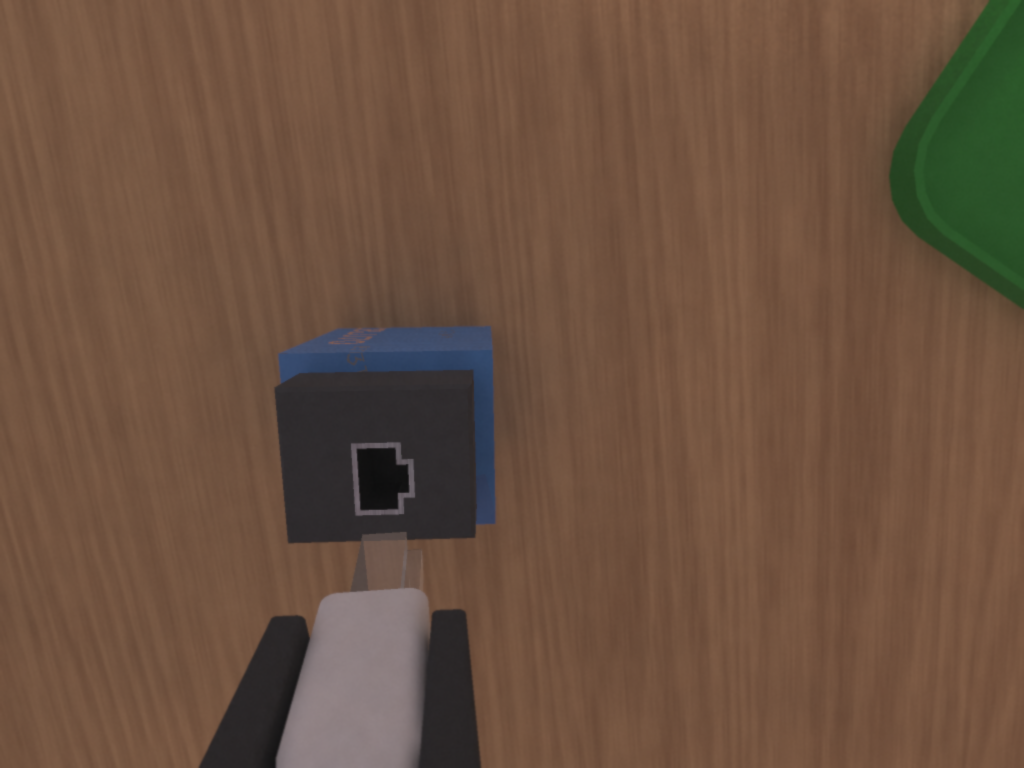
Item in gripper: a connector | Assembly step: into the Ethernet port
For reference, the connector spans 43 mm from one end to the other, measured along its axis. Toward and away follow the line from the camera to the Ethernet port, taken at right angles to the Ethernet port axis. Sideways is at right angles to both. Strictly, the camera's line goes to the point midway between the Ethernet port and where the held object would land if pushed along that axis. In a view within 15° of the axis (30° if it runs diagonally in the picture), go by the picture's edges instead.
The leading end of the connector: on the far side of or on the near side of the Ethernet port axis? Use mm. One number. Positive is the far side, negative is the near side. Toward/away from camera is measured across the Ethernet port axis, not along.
4.0
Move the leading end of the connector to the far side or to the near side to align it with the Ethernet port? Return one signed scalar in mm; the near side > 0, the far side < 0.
4.0
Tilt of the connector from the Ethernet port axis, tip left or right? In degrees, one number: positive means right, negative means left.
-7
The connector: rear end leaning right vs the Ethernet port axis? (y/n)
yes
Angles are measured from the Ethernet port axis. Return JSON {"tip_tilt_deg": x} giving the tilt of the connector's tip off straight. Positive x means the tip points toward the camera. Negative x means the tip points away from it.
{"tip_tilt_deg": 7}
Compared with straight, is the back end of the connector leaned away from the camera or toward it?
Away from the camera
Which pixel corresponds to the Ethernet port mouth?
(377, 479)
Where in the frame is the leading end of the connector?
(387, 564)
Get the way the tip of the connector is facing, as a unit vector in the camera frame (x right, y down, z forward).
[-0.10, -0.34, 0.94]
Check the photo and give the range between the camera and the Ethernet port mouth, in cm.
11.9 cm
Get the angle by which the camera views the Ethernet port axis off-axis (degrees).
22
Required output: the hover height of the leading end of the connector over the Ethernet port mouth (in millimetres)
21.0
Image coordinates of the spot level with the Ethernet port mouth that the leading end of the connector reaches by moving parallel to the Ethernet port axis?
(405, 511)
